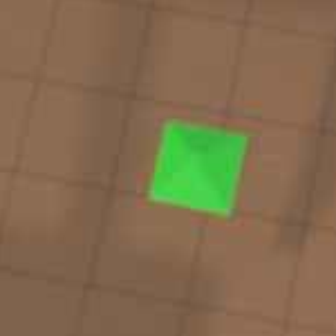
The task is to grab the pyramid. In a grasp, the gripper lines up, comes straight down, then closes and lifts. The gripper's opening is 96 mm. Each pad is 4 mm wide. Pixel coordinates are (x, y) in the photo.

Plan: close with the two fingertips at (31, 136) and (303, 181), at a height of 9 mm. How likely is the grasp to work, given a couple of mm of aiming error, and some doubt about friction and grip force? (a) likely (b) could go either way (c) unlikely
c
